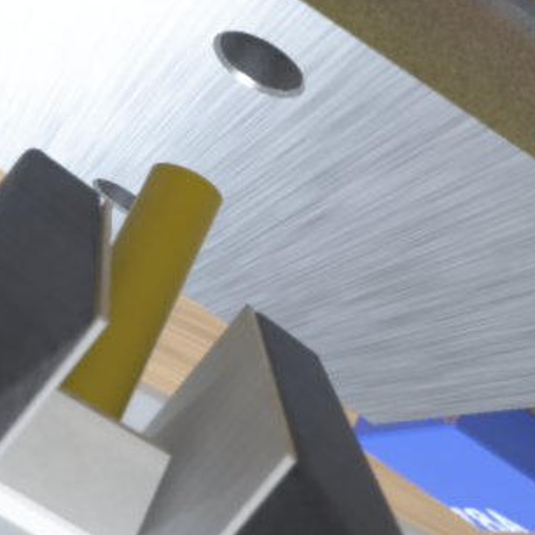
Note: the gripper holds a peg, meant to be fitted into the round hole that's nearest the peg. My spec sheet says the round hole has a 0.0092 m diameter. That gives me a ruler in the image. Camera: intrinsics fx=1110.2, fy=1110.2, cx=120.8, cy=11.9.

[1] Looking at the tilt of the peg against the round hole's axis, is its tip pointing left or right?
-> Left

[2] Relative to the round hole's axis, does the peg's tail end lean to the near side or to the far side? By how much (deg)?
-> 3 degrees to the near side

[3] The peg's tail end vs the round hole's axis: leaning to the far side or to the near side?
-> Near side

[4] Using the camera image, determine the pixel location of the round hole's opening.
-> [258, 65]

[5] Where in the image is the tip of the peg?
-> [186, 185]

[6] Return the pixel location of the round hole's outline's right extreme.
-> [298, 89]

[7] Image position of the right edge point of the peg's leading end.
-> [221, 204]

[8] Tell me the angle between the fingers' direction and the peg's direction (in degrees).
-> 54

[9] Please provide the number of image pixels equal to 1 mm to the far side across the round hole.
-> 4.7

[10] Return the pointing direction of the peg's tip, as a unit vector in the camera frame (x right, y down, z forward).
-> [0.43, -0.75, 0.49]

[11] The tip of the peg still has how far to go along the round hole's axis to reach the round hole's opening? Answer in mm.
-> 15.0 mm

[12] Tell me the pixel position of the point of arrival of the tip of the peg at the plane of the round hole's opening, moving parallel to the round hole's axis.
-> [260, 64]
